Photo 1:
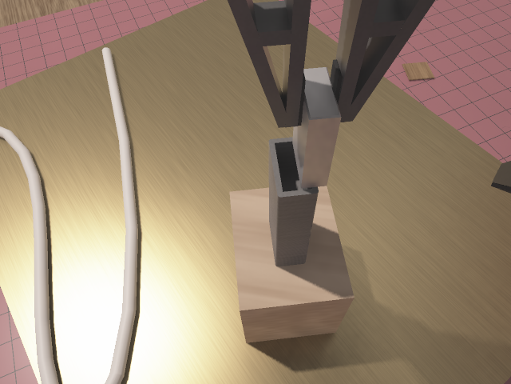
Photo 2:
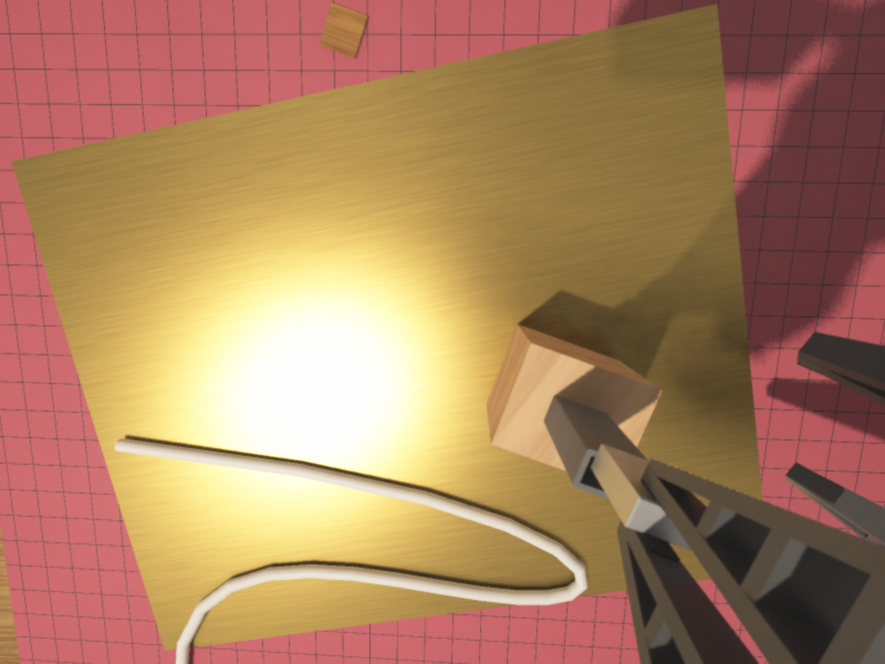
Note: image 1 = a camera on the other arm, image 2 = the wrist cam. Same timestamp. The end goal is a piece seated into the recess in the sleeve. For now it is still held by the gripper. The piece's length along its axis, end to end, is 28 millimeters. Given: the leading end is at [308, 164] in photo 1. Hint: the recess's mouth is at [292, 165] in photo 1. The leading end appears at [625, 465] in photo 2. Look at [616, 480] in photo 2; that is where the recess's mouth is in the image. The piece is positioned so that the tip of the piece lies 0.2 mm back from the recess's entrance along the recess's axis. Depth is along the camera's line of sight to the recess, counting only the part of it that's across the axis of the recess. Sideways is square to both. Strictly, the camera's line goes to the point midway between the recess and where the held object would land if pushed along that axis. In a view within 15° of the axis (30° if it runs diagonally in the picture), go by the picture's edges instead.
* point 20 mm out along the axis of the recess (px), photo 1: [296, 117]
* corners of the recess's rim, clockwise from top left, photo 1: [274, 143], [301, 140], [312, 188], [282, 191]
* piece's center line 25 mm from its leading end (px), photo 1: [317, 101]
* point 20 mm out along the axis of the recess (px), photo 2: [644, 522]
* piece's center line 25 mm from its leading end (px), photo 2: [664, 517]
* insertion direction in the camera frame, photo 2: [0.05, -0.16, 0.99]
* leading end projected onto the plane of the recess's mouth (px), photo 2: [625, 465]
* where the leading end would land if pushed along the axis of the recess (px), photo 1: [308, 164]
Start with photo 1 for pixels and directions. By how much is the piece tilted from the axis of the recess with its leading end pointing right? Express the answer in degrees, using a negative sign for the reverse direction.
0
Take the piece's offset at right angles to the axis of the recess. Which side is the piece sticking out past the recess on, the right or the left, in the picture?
right
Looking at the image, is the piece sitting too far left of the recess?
No
